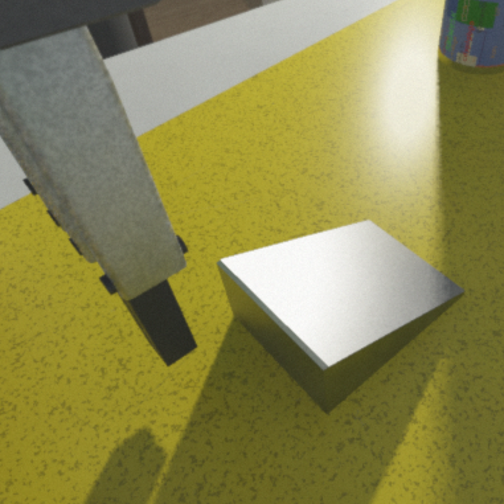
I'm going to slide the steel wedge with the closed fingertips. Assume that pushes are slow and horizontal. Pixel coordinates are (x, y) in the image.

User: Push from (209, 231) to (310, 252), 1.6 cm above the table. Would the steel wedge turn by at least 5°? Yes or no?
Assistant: Yes
